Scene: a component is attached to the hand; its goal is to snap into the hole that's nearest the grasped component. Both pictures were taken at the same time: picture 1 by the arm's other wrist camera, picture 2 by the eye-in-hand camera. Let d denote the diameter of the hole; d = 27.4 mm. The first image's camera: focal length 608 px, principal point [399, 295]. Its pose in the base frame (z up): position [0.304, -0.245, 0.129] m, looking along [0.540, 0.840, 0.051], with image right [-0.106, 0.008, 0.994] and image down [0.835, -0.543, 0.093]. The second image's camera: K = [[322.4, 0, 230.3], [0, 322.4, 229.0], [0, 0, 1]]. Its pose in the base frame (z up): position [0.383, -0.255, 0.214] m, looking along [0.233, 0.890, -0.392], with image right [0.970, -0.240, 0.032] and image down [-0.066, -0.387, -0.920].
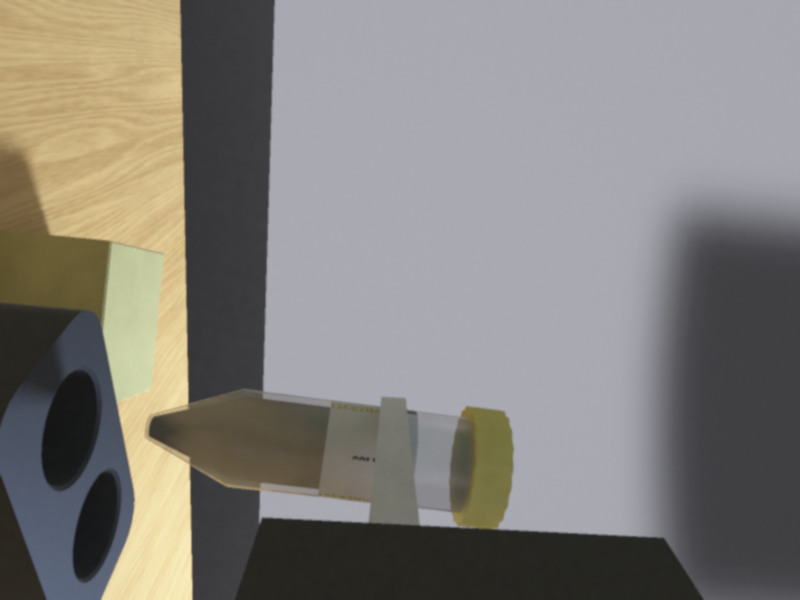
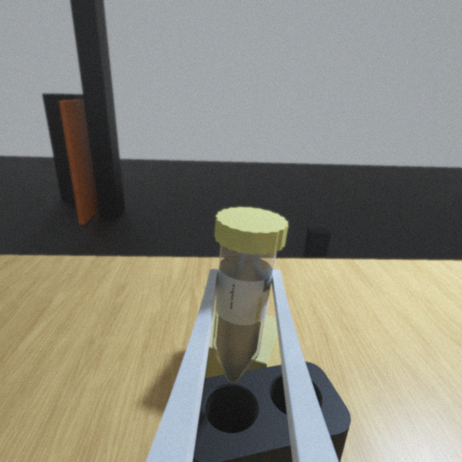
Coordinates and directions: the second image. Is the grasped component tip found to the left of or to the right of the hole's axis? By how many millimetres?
0 mm
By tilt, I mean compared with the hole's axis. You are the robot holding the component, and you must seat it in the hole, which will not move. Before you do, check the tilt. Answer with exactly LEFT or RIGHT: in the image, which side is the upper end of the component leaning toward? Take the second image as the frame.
RIGHT
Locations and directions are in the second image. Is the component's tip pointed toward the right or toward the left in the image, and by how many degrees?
Toward the left, 3°
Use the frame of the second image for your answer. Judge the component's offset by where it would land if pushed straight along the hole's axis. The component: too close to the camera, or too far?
Too far
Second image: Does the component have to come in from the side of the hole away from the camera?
Yes
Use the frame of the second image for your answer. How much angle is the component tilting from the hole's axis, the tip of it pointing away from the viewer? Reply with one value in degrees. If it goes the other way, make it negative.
-1
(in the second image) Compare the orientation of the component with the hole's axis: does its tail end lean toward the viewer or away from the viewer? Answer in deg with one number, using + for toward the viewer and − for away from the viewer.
-1
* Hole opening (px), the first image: [74, 427]
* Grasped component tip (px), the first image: [148, 426]
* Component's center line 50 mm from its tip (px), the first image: [351, 450]
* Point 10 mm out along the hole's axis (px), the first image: [117, 430]
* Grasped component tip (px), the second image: [232, 378]
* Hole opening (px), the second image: [231, 406]
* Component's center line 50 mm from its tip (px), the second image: [242, 295]
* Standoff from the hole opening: 16 mm
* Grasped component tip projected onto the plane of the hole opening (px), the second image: [231, 401]
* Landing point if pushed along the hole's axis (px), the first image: [81, 420]
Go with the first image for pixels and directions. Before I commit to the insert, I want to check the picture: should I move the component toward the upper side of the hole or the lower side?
Move it toward the lower side in the picture.
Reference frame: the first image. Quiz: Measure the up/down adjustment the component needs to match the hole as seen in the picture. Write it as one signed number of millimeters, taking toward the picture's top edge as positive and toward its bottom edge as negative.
-2 mm
